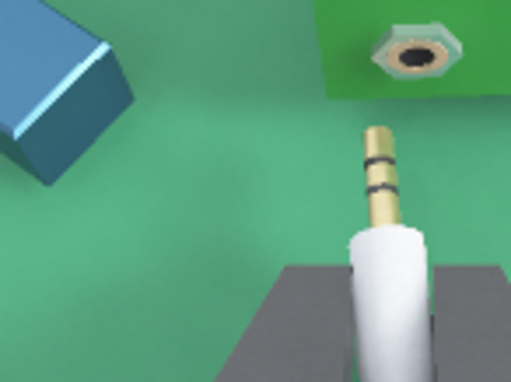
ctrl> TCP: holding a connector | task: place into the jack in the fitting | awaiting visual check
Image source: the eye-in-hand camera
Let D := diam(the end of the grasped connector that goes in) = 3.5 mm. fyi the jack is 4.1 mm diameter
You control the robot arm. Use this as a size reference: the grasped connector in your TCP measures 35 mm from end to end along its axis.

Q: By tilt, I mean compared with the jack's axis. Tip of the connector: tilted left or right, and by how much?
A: Left by 3°
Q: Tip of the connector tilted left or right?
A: Left
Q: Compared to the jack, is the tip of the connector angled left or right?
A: Left.
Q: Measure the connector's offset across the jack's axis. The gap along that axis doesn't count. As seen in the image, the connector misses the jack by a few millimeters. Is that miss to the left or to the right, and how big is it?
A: To the left, 4.8 mm
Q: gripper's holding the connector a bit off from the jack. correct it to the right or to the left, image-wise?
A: to the right
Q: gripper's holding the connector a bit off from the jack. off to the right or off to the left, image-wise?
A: to the left
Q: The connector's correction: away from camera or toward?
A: Toward the camera.
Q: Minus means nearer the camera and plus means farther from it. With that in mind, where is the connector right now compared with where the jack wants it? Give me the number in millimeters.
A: +7.6 mm
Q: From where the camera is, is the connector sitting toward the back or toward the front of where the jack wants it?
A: back
